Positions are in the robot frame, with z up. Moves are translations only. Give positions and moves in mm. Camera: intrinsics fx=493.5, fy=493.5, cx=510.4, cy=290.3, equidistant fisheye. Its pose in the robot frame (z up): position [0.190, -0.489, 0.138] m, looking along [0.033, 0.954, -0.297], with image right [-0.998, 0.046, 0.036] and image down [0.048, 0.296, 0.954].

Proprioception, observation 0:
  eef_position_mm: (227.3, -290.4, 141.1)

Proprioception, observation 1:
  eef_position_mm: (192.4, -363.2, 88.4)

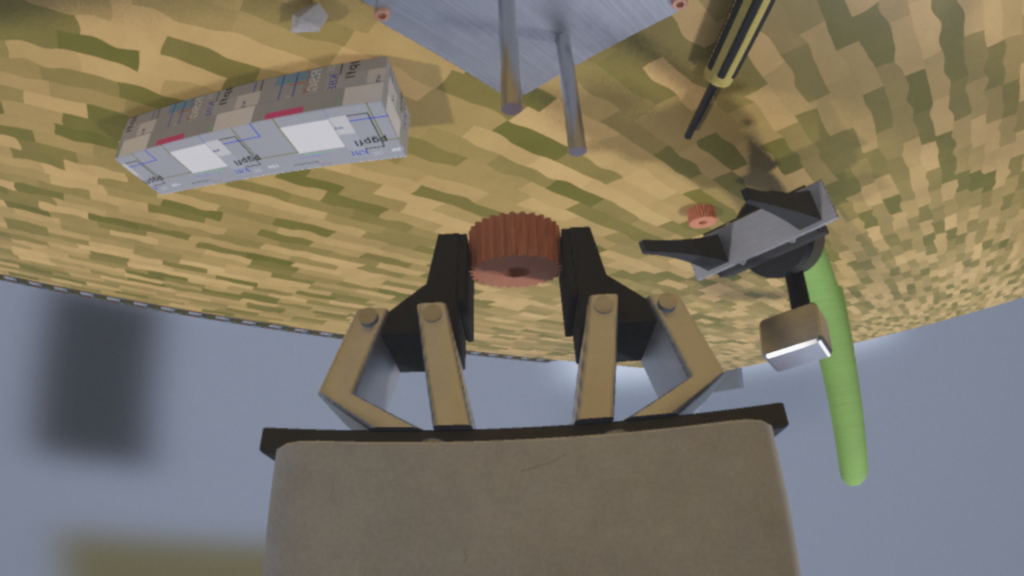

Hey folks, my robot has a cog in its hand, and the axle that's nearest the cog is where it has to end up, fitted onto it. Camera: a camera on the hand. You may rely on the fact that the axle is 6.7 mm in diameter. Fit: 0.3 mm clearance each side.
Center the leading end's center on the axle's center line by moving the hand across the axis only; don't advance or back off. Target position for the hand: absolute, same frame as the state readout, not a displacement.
(191.5, -363.1, 88.4)

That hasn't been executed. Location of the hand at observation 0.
(227.3, -290.4, 141.1)

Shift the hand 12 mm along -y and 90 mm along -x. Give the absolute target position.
(102.4, -375.2, 88.4)
